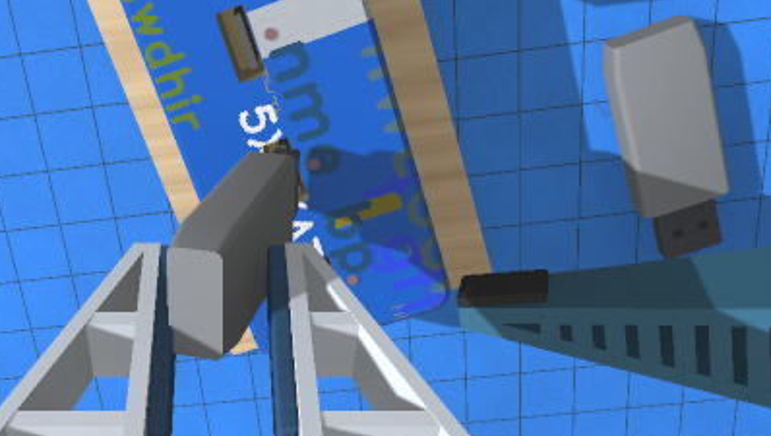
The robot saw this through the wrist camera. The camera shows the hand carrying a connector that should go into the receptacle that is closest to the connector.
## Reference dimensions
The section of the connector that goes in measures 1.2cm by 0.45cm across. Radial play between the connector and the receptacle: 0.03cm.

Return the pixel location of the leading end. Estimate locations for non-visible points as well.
(286, 180)

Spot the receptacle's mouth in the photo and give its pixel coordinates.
(285, 173)

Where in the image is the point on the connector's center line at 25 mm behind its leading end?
(248, 232)

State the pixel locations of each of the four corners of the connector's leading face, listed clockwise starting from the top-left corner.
(275, 147), (300, 149), (298, 213), (273, 211)

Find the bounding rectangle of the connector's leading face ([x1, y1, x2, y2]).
[273, 147, 300, 213]

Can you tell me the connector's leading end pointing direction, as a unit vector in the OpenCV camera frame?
[0.30, -0.41, 0.86]

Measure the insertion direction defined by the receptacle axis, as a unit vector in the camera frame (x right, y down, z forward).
[0.04, -0.42, 0.91]

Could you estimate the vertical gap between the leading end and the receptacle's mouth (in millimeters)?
5.0

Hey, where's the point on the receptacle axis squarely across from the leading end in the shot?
(286, 181)

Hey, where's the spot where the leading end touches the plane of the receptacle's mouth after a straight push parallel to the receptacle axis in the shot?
(286, 172)

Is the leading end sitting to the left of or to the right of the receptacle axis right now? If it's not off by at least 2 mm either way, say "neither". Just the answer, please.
neither

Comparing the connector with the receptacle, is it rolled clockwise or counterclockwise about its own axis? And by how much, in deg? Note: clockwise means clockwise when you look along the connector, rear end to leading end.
20° clockwise

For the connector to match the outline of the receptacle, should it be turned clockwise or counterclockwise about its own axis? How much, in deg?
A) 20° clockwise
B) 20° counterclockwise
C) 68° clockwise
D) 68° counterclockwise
B

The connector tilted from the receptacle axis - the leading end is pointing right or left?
Right

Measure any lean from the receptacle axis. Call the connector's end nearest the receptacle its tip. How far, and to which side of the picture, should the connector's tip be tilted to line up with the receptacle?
15° to the left
